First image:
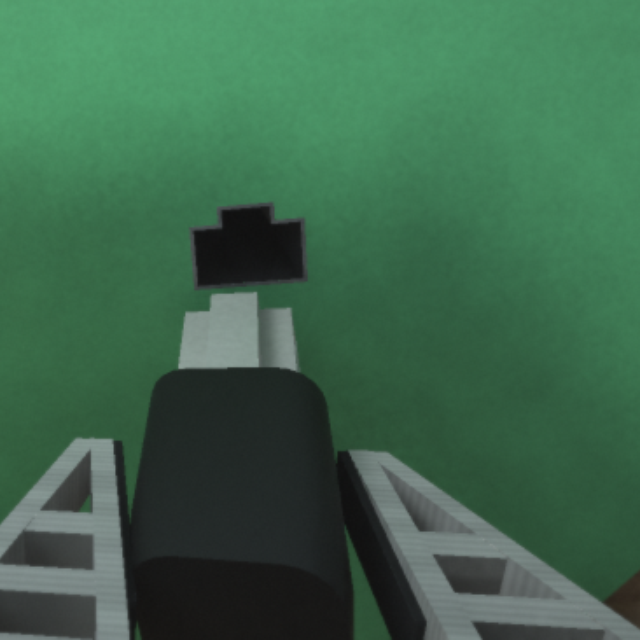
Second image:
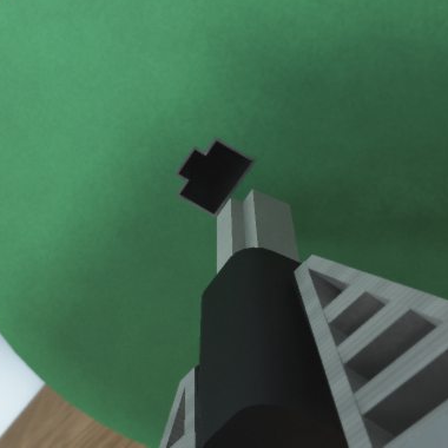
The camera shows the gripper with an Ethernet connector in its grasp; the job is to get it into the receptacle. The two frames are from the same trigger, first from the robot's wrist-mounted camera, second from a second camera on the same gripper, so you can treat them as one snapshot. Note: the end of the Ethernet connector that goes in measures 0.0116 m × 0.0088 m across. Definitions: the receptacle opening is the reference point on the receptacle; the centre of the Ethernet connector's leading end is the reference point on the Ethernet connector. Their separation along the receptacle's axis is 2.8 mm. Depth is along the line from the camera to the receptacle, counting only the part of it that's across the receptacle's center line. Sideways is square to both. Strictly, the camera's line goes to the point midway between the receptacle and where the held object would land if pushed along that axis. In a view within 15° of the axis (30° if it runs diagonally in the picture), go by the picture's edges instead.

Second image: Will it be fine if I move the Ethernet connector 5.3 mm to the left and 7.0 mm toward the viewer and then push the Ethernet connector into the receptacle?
Not yet. Swing the Ethernet connector's rear end 4.0° to the right and 12.9° toward the viewer, pivoting on its tip. Turn it 5.3° clockwise, as seen from its rear end. Then make that move, and guide it straight in.
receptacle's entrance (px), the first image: (248, 254)
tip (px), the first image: (241, 333)
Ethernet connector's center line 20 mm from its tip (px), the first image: (239, 459)
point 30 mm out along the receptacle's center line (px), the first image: (333, 405)
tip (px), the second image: (253, 219)
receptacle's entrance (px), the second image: (215, 178)
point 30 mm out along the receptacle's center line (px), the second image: (223, 282)
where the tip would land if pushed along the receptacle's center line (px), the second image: (251, 211)
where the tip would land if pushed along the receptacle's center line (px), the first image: (236, 322)
